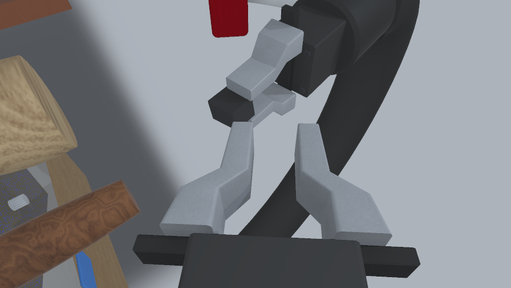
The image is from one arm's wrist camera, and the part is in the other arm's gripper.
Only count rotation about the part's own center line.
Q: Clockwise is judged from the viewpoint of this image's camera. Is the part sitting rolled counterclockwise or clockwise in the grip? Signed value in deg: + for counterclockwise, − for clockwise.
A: 8
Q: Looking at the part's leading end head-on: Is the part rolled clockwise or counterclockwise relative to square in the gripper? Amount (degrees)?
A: 8 degrees counterclockwise
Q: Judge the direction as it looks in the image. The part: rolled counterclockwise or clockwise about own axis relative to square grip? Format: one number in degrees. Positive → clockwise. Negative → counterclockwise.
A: -8
